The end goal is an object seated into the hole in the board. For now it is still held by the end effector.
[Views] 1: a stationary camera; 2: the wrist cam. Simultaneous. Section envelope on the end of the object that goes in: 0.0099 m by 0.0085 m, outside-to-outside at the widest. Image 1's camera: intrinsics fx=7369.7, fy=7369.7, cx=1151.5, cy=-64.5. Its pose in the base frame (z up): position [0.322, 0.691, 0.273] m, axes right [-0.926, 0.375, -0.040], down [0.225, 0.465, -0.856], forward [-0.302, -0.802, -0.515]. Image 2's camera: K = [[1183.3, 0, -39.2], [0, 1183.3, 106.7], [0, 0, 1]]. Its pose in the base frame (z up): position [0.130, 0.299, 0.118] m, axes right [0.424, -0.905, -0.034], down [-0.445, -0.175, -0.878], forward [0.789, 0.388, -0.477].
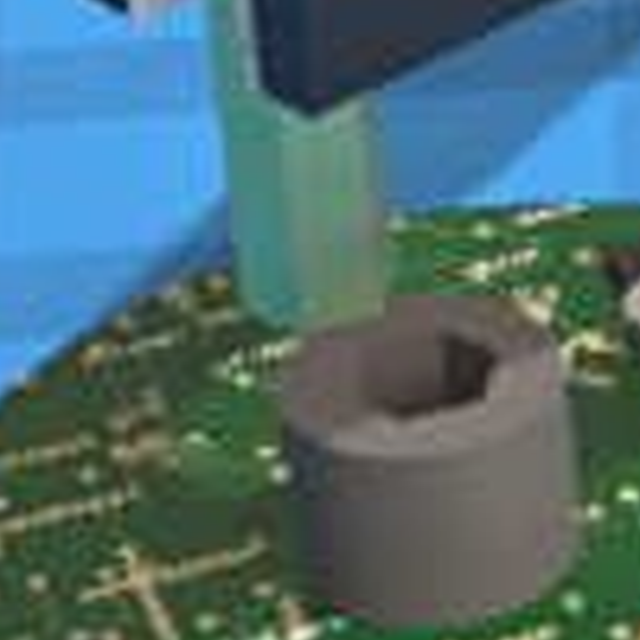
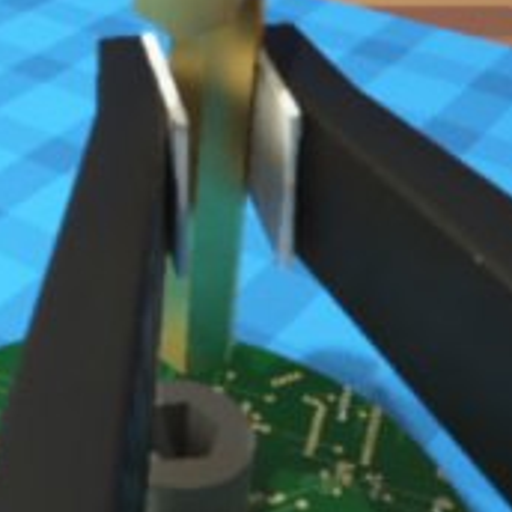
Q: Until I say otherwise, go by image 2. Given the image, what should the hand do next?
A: Twist the object 3° clockwise, as seen from its tail end. Shift the object 0.001 m to the left and 0.006 m nearer to the camera. Then slide it straight in.
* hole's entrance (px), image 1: (419, 374)
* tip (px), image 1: (320, 297)
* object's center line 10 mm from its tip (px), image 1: (304, 159)
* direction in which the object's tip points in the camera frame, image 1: [0.04, 0.86, 0.52]
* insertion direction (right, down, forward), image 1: [0.04, 0.86, 0.52]
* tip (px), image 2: (192, 351)
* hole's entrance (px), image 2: (176, 430)
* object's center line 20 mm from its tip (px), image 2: (203, 209)
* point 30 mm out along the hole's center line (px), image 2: (191, 217)
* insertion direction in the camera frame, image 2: [0.03, 0.88, 0.48]
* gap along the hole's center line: 0.007 m
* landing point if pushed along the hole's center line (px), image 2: (188, 399)
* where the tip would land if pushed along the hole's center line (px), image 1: (332, 397)
